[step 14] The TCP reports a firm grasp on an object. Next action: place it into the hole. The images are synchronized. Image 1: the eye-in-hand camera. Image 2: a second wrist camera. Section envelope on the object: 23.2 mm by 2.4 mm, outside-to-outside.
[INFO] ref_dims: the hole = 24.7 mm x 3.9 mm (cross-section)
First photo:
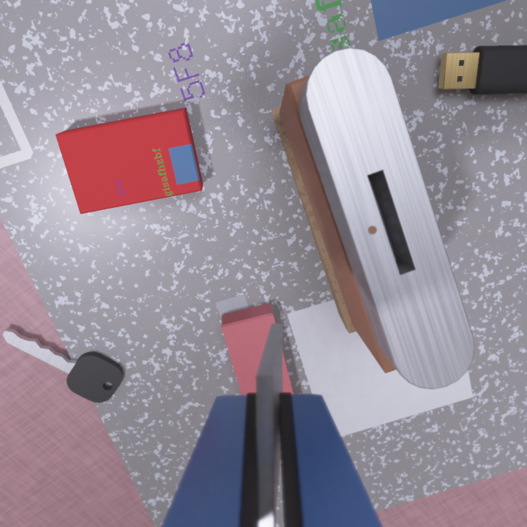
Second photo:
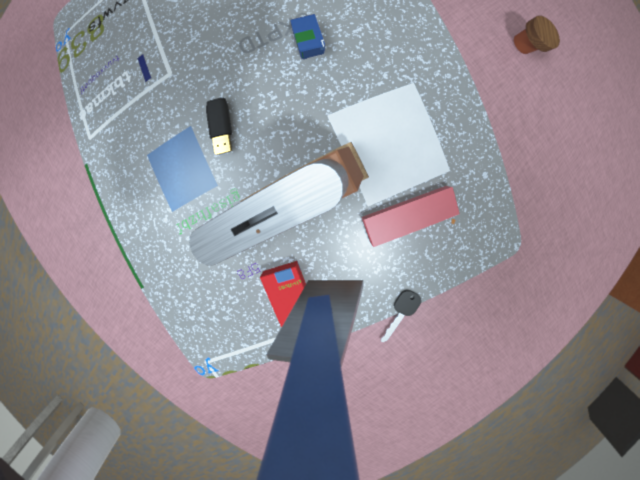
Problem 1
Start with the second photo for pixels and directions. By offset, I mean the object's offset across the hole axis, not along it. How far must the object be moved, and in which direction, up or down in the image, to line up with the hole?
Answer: 21.7 mm up

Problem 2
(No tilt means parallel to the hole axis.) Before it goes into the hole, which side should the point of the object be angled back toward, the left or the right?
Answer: It should be angled back toward the left.

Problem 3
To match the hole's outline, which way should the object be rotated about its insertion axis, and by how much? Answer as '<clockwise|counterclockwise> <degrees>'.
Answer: counterclockwise 19

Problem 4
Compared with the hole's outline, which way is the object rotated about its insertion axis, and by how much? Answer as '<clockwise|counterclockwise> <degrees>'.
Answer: clockwise 19

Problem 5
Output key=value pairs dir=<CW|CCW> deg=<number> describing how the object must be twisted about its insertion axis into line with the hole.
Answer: dir=CCW deg=19

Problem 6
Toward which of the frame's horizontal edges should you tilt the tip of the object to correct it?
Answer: Toward the bottom edge

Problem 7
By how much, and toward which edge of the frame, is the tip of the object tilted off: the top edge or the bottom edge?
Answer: 5° toward the top edge

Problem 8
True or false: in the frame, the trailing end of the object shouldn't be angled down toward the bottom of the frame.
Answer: True

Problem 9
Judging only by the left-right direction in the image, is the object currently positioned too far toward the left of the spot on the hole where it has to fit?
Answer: No

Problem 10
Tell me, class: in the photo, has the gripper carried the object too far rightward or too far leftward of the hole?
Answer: It has carried it too far rightward.

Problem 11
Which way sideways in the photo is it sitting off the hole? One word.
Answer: right
